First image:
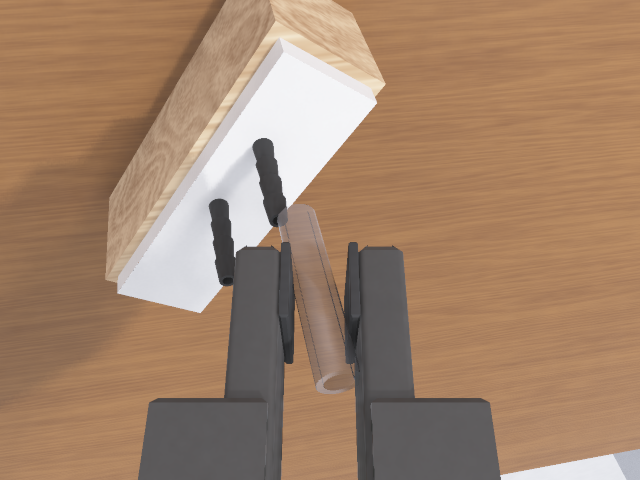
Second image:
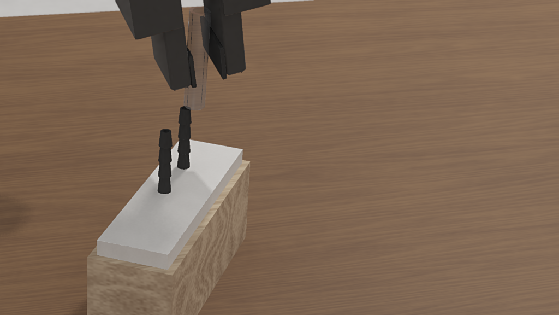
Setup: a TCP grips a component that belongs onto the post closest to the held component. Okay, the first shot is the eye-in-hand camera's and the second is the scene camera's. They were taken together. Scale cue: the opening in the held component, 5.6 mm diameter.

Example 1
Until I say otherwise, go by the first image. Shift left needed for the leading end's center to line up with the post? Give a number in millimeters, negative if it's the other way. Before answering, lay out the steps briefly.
Leading end at (296, 216), post at (278, 220)
Gap along the axis ≈ 0.3 mm
Pushed straight on, it lands at (296, 215)
Its miss has a component of 18.1 px right
Scale that way ≈ 4.65 px/mm
Offset = 18.1 / 4.65 = 3.9 mm
=> 3.9
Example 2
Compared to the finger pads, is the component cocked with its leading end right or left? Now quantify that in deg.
12° left
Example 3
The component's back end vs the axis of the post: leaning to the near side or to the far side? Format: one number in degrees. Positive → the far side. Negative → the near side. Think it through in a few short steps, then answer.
Leading end at (296, 216)
30 mm back along its center line: (326, 333)
If it were straight, that would be at (323, 332)
The difference has a component of 2.6 px to the far side
At about 2.97 px/mm, that's 2.6 / 2.97 = 0.9 mm
Its back end leans asin(0.9 / 30) = 2° that way, so its leading end points to the near side
=> 2
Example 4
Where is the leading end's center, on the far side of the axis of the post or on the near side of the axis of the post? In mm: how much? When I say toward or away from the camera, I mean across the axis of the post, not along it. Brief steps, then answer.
The first image: leading end at (296, 216), post at (278, 220)
The second image: leading end at (194, 105), post at (185, 108)
Let g be the gap along the axis, d the offset away from the first image's camera, and s the offset to the right in the first image
s ≈ 3.9 mm
In the first image it looks -0.1 mm out along the axis: 0.72 g + 0.69 d - 0.01 s = -0.1
In the second image it looks 1.0 mm out along the axis: 0.91 g - 0.39 d + 0.17 s = 1.0
Solving: g = 0.2 mm, d = -0.3 mm
=> 0.3 mm to the near side
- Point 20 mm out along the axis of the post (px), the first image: (293, 293)
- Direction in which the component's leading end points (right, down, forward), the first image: [-0.21, -0.75, 0.63]
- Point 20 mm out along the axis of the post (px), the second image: (186, 60)
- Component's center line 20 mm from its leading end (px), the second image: (197, 59)
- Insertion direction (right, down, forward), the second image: [-0.06, 0.89, 0.45]
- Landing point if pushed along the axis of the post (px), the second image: (194, 106)
